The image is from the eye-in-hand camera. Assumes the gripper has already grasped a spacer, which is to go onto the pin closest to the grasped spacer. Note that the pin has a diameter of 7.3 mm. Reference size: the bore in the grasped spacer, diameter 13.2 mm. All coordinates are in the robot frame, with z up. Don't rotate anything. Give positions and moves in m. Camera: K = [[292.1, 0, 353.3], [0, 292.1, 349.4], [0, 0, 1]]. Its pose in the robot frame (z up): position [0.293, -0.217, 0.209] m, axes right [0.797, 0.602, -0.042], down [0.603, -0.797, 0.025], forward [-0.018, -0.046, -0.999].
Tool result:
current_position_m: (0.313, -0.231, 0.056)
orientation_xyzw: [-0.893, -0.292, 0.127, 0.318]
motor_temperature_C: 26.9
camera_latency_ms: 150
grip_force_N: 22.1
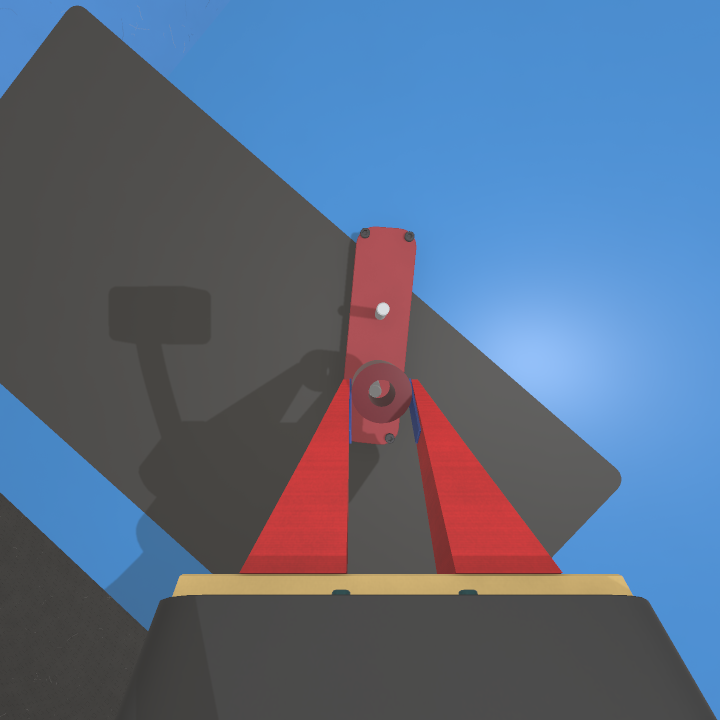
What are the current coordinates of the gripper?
(0.313, -0.231, 0.056)
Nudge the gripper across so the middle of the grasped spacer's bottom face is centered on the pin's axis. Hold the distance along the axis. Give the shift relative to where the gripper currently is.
(0.001, -0.003, 0.000)
